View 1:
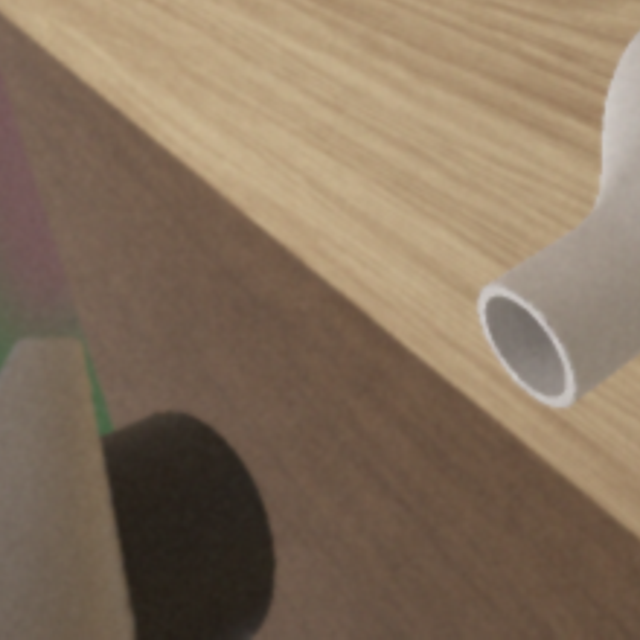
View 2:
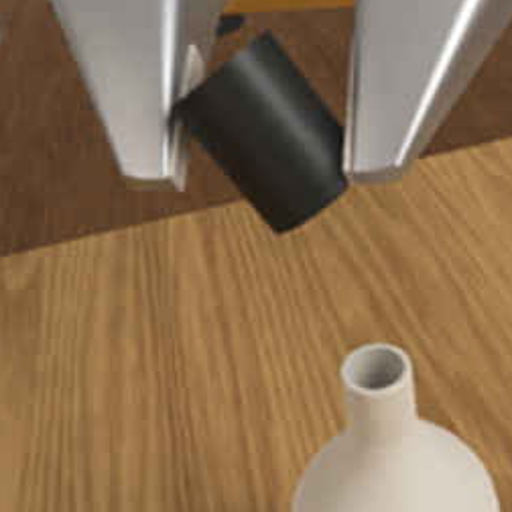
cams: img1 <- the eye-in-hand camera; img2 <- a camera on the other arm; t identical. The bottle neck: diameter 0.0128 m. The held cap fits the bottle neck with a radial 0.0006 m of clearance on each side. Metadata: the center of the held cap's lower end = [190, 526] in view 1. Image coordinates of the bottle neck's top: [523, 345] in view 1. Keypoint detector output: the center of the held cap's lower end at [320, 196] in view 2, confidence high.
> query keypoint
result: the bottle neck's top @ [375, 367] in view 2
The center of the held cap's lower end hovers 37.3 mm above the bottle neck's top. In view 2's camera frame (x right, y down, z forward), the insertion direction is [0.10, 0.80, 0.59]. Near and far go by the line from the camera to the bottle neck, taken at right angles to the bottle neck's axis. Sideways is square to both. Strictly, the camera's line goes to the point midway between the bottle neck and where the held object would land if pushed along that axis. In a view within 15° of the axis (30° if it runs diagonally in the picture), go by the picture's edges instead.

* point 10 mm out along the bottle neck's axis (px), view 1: [447, 398]
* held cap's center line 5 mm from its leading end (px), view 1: [147, 551]
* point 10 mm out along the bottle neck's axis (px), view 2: [370, 326]
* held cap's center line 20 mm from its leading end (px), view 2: [233, 87]
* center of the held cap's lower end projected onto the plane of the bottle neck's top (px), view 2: [349, 374]
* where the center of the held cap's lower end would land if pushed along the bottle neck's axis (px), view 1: [520, 307]
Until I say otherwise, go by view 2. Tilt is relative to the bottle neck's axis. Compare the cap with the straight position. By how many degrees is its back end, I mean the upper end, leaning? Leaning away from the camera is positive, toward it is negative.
+17°
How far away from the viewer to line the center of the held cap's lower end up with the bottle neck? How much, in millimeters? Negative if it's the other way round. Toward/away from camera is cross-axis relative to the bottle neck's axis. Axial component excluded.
+0.6
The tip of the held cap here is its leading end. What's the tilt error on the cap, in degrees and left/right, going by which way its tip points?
30° right
